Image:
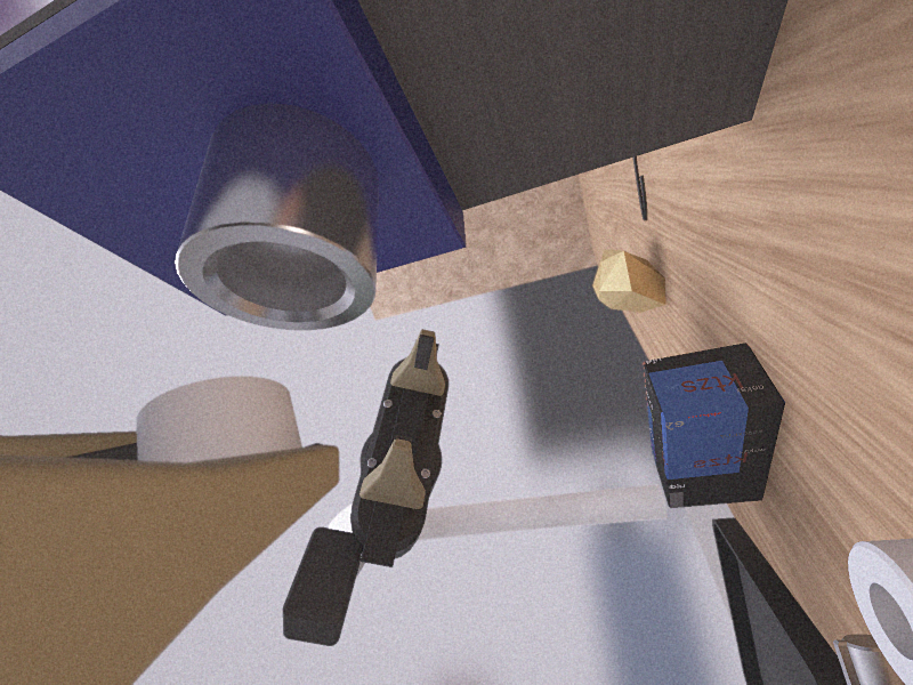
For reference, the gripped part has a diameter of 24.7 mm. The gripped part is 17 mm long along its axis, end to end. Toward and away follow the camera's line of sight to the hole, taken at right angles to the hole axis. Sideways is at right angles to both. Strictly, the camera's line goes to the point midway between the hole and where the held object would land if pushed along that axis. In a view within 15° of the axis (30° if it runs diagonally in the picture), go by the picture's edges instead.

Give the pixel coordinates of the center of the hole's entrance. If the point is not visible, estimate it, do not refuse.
(282, 287)

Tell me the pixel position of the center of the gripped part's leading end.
(220, 411)

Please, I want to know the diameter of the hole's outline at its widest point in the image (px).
134 px

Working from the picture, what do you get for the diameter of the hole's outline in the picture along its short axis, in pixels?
66 px

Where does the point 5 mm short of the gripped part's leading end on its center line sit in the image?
(223, 435)

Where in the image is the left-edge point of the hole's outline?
(213, 274)

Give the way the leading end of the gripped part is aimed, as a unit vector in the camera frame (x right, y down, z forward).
[-0.37, -0.82, 0.43]

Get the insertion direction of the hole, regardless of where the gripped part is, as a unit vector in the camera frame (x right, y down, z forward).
[-0.06, -0.89, 0.44]

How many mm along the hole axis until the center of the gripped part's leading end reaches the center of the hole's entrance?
28.5 mm

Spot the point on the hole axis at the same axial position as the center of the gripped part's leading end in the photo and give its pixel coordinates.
(264, 412)

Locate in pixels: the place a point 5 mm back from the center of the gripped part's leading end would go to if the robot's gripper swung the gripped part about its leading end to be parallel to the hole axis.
(214, 438)

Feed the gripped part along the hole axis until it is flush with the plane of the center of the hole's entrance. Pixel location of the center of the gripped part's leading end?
(245, 282)

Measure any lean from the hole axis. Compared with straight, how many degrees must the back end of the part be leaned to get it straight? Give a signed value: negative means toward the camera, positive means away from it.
+10°

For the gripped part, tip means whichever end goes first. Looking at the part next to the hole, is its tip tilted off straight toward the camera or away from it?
Its tip is tilted off away from the camera.

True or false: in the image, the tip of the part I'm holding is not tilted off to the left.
False
